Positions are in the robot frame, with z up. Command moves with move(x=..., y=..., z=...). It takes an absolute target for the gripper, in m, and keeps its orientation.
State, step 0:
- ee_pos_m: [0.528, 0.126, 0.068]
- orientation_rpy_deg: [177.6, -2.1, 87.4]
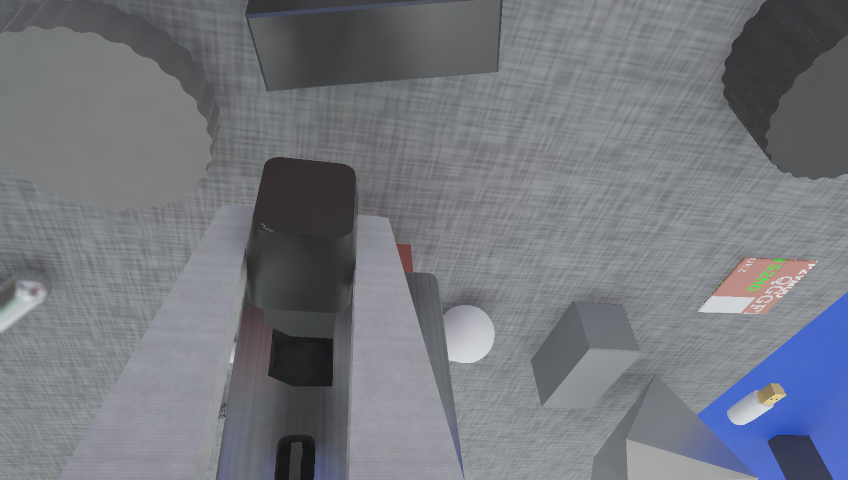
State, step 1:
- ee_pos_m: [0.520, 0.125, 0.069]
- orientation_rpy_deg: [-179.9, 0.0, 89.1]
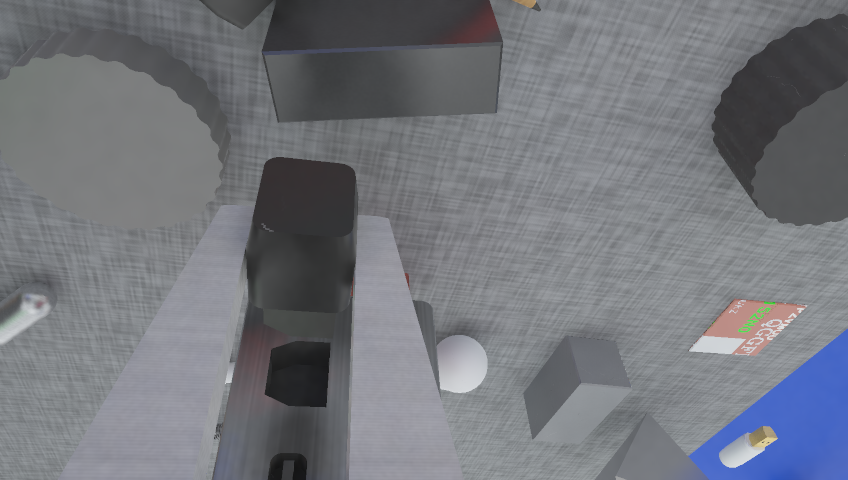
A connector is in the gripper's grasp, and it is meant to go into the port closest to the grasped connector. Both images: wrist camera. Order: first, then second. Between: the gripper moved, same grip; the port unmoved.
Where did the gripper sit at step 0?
[0.528, 0.126, 0.068]
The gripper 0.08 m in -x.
move(x=0.440, y=0.125, z=0.069)
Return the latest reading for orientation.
[-179.9, 0.0, 89.1]
